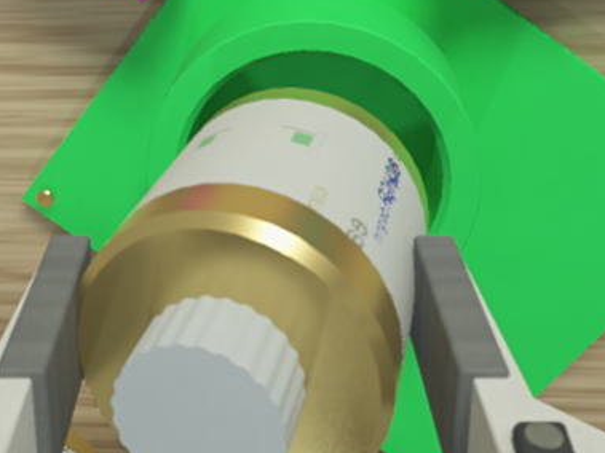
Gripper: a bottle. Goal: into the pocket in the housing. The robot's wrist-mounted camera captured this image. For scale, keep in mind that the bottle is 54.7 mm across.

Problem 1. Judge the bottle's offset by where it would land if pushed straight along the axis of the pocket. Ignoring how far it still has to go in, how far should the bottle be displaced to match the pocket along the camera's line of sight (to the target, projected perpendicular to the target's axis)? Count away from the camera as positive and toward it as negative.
+1.2 mm

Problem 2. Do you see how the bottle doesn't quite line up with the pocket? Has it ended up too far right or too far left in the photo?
It's ended up too far left.

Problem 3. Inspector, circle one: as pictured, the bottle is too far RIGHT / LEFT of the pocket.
Left

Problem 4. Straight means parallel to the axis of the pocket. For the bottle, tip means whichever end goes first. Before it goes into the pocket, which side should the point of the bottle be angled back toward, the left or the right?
It should be angled back toward the left.

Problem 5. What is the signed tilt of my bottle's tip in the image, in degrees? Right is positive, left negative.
10°
